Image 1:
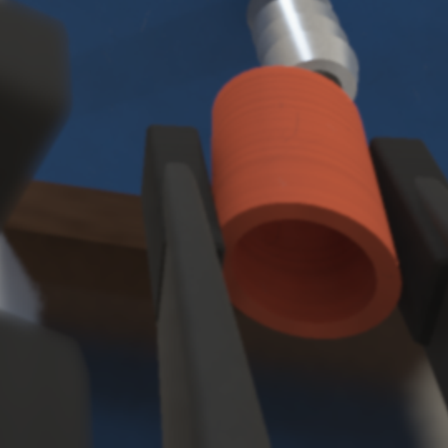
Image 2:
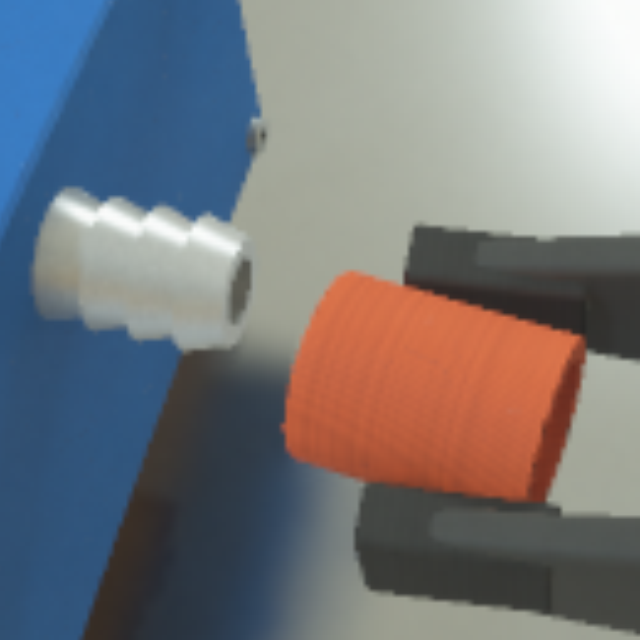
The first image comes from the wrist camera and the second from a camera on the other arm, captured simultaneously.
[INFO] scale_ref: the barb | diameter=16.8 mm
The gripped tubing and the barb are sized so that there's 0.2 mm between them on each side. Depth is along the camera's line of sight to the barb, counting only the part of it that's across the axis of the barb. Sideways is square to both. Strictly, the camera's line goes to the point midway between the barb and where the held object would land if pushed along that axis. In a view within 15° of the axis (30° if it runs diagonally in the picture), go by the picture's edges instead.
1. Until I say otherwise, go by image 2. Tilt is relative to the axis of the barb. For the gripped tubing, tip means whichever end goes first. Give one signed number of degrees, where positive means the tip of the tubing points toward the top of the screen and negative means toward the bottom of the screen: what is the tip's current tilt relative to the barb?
6

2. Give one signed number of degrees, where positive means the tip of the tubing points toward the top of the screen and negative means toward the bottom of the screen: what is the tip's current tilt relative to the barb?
6

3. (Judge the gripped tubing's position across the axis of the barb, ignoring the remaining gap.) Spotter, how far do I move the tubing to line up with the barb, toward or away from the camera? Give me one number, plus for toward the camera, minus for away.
-6 mm

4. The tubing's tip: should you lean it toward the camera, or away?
toward

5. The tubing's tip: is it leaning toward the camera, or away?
away

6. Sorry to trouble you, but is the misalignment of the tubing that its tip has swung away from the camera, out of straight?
Yes

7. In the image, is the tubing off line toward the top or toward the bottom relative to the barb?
Toward the bottom

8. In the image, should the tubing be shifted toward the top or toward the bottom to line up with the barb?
Toward the top

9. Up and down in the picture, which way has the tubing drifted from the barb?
Down
